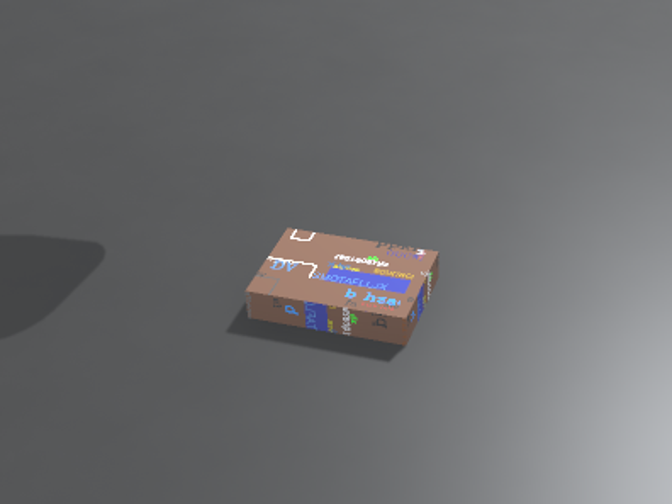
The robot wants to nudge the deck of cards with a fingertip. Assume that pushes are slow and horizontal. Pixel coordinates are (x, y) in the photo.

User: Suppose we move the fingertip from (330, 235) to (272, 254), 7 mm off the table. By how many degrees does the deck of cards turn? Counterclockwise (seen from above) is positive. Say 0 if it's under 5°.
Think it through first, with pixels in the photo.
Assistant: In the photo, it goes mostly left.
The center of mass is at (344, 284).
The push's line passes above the center of mass.
Pushing left, above the center of mass, turns it counterclockwise.
Answer: 19
